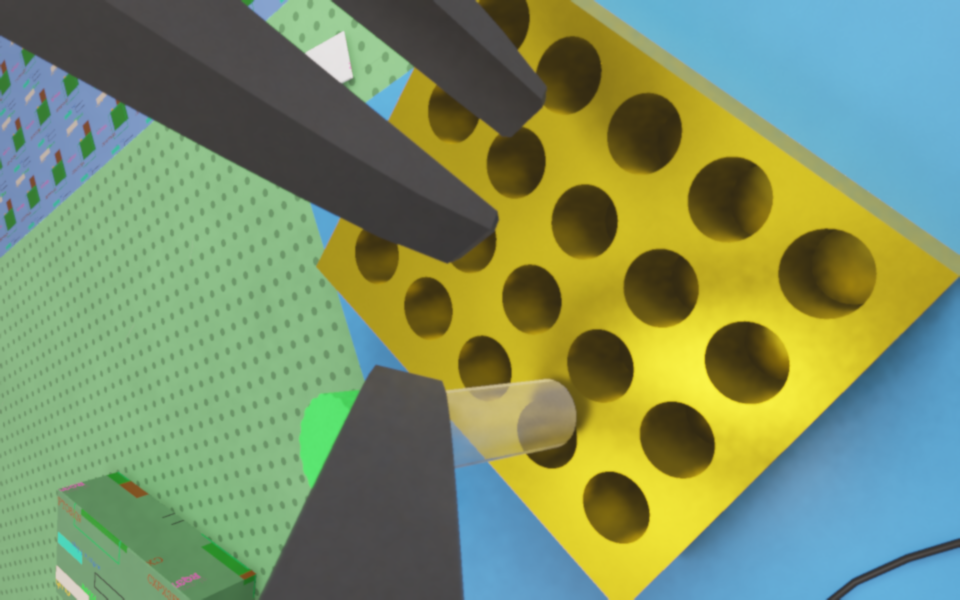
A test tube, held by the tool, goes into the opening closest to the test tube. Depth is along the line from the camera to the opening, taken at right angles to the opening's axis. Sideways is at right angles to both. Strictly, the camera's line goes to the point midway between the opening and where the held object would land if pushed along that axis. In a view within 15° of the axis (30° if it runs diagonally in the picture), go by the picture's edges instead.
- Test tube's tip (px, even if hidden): (551, 413)
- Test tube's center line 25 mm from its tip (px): (496, 421)
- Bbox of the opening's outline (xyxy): [517, 399, 577, 469]
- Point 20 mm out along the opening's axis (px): (511, 450)
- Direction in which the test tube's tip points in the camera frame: [0.72, 0.00, 0.70]
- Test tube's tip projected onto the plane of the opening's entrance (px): (556, 410)
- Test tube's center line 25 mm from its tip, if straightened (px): (506, 431)

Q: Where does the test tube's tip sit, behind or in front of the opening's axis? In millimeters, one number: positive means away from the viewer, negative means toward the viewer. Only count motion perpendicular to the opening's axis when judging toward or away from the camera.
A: -7.2

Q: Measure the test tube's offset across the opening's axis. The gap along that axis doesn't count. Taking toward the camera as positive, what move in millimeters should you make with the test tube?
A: -7.2 mm

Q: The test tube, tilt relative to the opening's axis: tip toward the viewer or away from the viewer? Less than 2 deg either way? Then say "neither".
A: Toward

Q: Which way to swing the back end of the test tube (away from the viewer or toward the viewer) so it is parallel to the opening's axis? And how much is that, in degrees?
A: 6 deg toward

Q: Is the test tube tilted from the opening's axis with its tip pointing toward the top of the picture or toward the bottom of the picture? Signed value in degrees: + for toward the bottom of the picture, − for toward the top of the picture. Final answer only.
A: +9

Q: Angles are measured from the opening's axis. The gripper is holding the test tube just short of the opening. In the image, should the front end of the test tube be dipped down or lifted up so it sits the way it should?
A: up
